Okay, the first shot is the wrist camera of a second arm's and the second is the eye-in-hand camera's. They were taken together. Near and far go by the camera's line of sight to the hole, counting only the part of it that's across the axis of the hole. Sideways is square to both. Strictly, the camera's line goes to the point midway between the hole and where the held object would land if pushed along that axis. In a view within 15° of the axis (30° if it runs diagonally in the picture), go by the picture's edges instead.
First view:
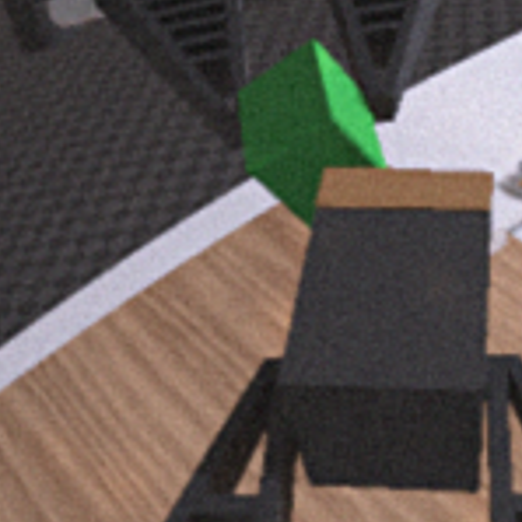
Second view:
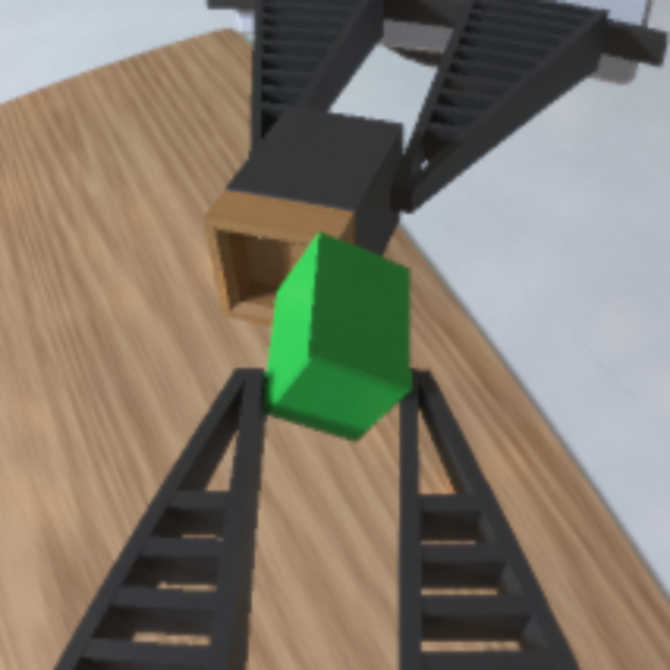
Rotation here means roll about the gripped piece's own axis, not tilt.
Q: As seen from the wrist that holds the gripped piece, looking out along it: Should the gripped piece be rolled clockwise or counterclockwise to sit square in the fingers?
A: counterclockwise
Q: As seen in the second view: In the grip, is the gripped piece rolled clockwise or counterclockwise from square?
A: clockwise
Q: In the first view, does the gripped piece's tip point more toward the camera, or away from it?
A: toward
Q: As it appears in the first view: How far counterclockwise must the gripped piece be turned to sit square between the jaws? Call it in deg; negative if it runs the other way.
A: -30
